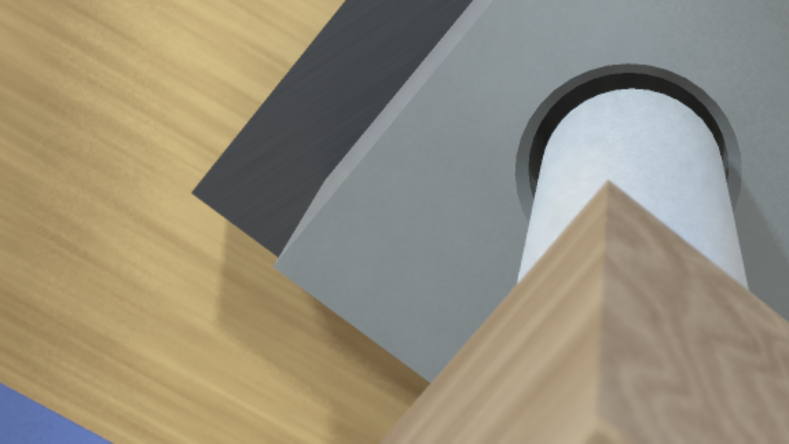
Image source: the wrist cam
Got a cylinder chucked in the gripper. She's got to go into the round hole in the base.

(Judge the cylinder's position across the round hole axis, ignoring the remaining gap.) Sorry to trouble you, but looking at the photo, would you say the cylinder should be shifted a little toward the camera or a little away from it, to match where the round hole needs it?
away
